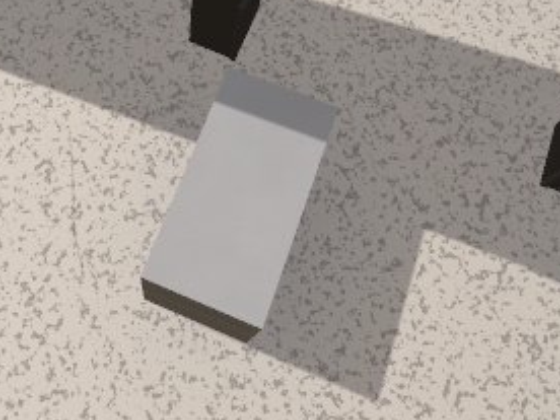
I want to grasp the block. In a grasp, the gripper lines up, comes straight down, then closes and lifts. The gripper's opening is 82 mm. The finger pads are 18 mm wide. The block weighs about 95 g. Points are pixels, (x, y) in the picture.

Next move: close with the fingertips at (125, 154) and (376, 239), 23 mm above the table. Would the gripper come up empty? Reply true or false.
false
